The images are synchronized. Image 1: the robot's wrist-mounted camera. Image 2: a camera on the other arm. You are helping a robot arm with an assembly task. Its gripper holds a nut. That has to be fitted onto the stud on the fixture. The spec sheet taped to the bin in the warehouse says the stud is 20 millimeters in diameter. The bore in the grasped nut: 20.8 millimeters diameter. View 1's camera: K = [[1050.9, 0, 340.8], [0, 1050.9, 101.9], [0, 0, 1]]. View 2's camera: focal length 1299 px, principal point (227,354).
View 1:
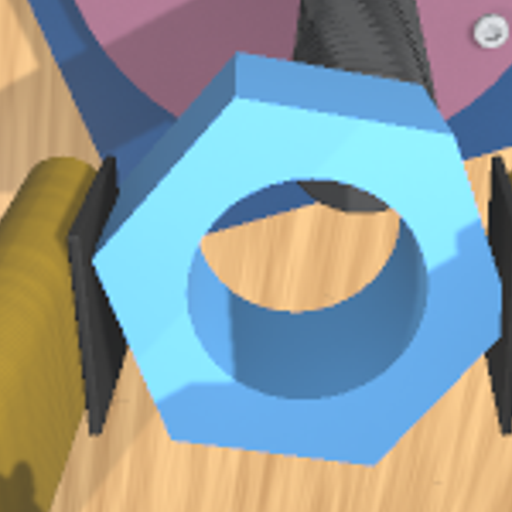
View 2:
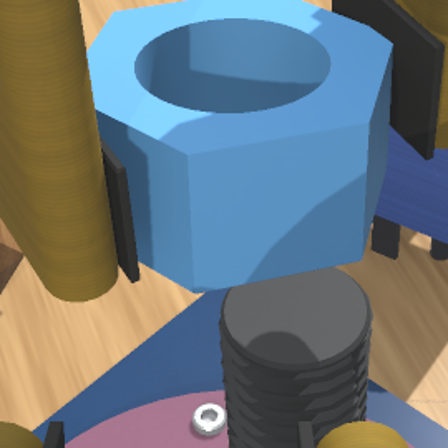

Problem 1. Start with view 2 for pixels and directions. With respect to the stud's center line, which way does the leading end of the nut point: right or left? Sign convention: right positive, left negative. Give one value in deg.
-1.2
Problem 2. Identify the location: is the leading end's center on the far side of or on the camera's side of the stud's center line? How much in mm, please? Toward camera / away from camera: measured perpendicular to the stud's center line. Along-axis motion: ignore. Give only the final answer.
2 mm to the camera's side
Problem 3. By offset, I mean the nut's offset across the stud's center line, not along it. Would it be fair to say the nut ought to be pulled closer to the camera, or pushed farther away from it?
pushed
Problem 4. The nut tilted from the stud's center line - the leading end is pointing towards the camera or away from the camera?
towards
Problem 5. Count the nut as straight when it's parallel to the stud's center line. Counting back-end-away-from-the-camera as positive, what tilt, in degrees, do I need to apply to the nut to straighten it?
-8.8 degrees
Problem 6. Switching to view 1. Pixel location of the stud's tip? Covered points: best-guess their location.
(362,146)
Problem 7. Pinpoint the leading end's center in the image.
(298,218)
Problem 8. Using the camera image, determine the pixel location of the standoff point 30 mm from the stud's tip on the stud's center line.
(367,281)
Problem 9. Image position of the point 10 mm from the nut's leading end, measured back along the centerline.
(304,259)
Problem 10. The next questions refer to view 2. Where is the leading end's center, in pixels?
(235,198)
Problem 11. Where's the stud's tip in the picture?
(295,309)
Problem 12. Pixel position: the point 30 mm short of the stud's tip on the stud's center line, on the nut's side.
(293,123)
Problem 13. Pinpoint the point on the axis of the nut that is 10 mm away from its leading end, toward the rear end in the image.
(233,121)
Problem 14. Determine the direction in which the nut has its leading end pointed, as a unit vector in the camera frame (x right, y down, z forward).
[0.02, 0.76, 0.65]
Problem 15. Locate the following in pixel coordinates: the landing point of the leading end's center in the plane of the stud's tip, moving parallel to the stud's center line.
(242,321)
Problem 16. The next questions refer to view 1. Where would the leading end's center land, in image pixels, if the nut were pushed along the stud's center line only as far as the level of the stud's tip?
(305,133)
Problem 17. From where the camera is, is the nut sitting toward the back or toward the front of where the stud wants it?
front
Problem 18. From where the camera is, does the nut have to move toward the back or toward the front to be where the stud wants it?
back
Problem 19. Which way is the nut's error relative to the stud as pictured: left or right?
Left
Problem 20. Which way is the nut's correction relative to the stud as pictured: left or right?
Right
